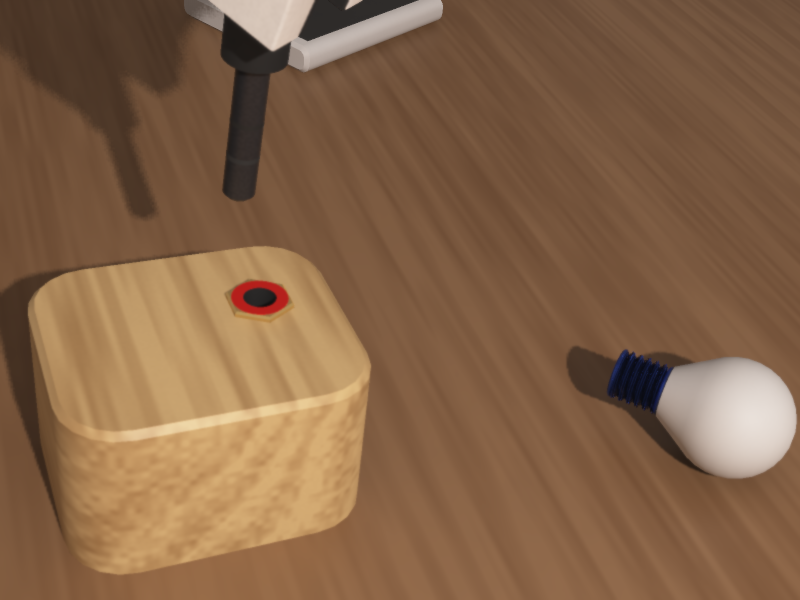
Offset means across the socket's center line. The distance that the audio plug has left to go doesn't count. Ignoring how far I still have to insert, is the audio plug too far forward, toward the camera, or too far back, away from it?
It's too far back.
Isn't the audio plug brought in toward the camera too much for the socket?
No
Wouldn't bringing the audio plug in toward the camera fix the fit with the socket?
Yes
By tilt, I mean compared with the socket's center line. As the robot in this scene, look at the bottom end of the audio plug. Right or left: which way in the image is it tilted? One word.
left
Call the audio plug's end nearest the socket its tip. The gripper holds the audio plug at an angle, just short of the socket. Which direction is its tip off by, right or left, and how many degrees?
Left, 4 degrees
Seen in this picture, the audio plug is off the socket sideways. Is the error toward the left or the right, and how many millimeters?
Toward the left, 4.9 mm
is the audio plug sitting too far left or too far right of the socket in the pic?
too far left
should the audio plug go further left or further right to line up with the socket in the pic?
further right
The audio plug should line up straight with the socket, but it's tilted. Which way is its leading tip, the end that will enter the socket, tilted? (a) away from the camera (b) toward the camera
a
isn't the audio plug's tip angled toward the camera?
no
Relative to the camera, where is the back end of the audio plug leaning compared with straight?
Toward the camera
